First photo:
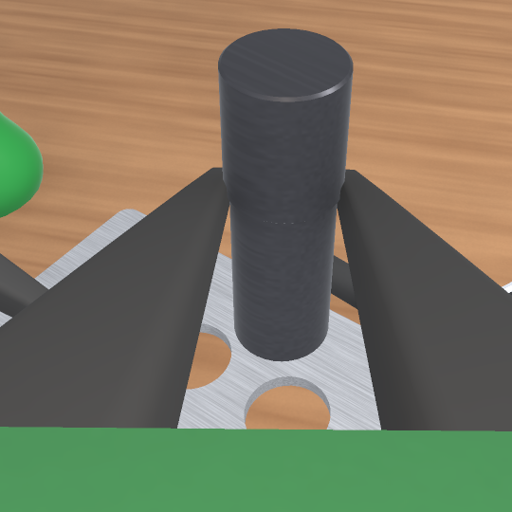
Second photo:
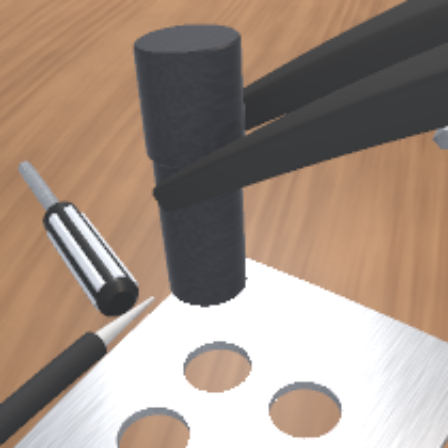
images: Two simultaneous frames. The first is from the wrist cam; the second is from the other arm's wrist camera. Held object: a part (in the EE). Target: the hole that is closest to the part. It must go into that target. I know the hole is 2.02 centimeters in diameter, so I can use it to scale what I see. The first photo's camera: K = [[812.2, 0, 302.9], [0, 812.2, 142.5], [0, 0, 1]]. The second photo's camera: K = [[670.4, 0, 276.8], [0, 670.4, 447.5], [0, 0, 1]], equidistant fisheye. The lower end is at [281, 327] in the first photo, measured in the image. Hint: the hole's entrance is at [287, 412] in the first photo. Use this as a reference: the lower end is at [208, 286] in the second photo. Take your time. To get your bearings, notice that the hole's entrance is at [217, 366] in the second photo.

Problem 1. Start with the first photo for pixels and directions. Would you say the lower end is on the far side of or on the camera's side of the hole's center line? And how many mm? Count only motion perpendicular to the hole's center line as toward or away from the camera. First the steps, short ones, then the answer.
The first photo: lower end at [281, 327], hole at [287, 412]
The second photo: lower end at [208, 286], hole at [217, 366]
Let g be the gap along the axis, d the offset away from the first photo's camera, and s the offset to the right in the first photo
s ≈ 0.0 mm
In the first photo it looks 17.1 mm out along the axis: 0.56 g + 0.83 d = 17.1
In the second photo it looks 0.0 mm across the axis (right is positive): -1.0 d + 0.02 s = 0.0
Solving: g = 30.5 mm, d = 0.0 mm
Answer: 0.0 mm

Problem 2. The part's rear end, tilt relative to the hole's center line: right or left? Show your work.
Lower end at [281, 327]
50 mm back along its center line: [284, 137]
If it were straight, that would be at [268, 137]
The difference has a component of 16.4 px right
At about 5.82 px/mm, that's 16.4 / 5.82 = 2.8 mm
Its rear end leans asin(2.8 / 50) = 3° that way, so its lower end points left
Answer: Right
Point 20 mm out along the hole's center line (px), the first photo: [283, 358]
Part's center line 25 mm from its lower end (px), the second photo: [200, 202]
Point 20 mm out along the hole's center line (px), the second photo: [211, 316]
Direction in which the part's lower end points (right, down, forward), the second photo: [0.01, 0.62, 0.78]
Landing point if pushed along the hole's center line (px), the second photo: [217, 366]
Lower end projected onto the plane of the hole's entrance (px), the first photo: [287, 412]
